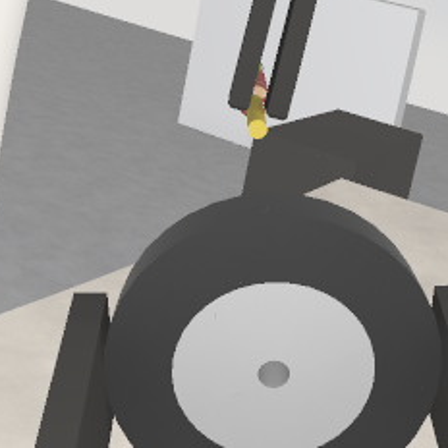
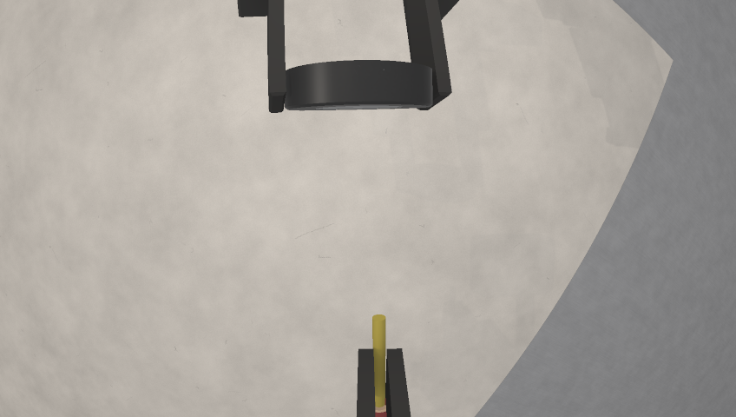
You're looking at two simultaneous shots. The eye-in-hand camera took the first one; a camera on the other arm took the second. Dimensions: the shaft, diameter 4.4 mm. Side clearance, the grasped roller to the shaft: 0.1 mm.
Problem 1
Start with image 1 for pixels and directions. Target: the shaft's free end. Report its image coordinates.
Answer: [257, 129]

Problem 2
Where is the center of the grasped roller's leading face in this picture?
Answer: [270, 338]

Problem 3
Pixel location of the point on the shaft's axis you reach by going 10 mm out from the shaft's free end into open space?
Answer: [258, 138]

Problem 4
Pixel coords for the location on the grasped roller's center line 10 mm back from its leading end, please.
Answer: [273, 366]

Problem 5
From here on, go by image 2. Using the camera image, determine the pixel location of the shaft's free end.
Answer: [379, 317]

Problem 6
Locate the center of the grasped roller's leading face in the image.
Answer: [358, 107]

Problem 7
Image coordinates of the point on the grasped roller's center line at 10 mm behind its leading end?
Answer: [358, 78]

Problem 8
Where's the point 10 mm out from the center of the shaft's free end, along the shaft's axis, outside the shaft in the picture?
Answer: [378, 290]

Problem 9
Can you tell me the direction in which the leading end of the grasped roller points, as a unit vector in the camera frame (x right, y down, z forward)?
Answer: [0.02, 0.97, 0.22]

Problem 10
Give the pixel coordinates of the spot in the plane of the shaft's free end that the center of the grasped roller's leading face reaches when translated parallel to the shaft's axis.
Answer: [362, 291]

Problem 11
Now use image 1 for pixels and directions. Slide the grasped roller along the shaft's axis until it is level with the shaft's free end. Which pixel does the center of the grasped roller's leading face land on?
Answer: [259, 217]

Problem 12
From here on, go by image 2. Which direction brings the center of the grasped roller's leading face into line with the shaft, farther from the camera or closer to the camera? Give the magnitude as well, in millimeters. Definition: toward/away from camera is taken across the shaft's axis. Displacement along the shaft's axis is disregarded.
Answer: 20 mm closer

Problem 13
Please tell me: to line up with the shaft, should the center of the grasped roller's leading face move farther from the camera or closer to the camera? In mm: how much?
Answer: 20 mm closer

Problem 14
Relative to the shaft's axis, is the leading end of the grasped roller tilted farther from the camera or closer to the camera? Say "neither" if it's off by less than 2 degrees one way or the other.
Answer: neither

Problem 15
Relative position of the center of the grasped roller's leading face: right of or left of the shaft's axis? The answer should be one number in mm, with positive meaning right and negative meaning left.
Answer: -6

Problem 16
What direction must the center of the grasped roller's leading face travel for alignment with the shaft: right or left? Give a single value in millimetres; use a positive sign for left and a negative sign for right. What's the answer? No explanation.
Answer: -6

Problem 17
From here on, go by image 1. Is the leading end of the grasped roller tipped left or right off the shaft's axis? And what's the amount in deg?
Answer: 0 degrees
